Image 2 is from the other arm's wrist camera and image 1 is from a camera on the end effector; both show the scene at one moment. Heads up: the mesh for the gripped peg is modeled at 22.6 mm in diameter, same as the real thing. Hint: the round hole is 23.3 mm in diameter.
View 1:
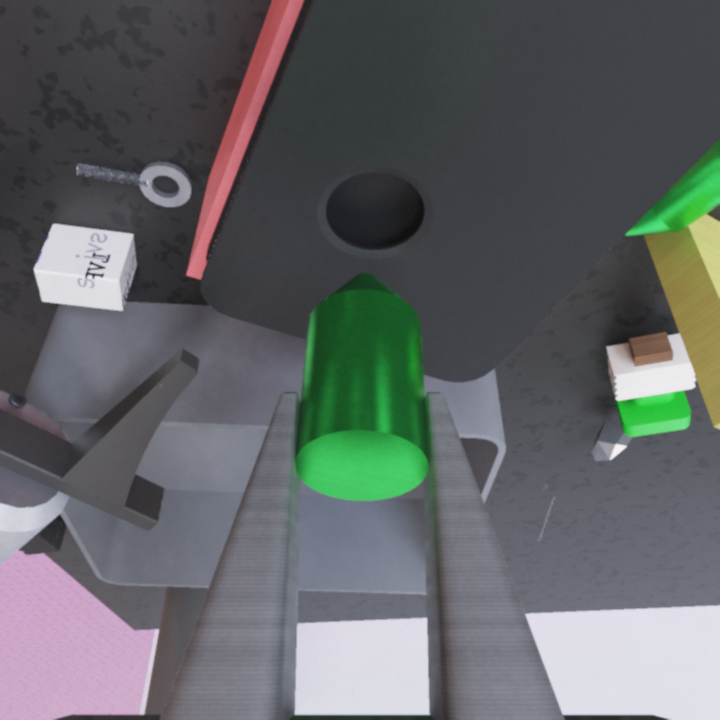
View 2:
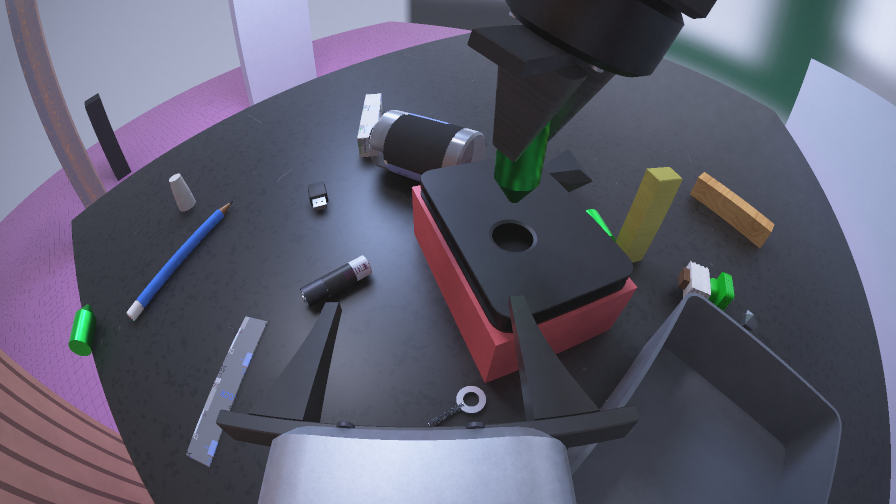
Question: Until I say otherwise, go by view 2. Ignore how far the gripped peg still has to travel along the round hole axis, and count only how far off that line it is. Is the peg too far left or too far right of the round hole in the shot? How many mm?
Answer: Left, 3 mm
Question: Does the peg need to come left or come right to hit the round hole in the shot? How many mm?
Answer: Right, 3 mm
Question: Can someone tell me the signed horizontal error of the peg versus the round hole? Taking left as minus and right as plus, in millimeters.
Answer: -3 mm
